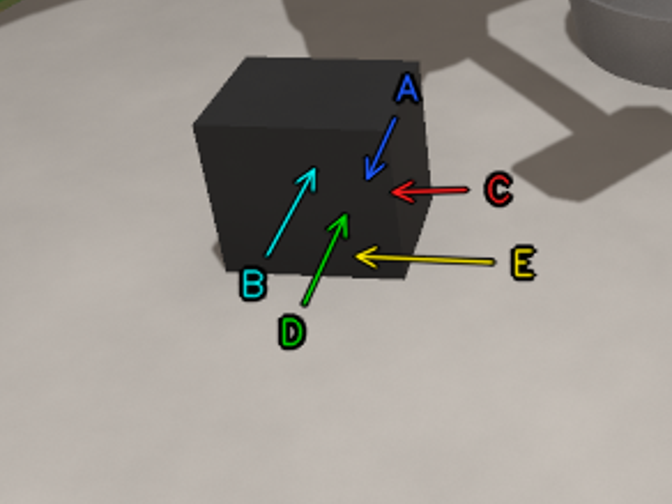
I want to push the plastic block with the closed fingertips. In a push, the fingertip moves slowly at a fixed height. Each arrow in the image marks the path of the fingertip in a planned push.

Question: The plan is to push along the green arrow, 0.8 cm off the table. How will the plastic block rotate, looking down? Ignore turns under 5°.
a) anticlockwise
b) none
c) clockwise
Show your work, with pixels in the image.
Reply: The push goes from (304, 303) to (344, 216).
In the image, it goes mostly up.
The center of mass is at (323, 165). Projected to the push's height, it's at (331, 217).
The push's line passes right of the center of mass.
Pushing up, right of the center of mass, turns it counterclockwise.
Answer: a
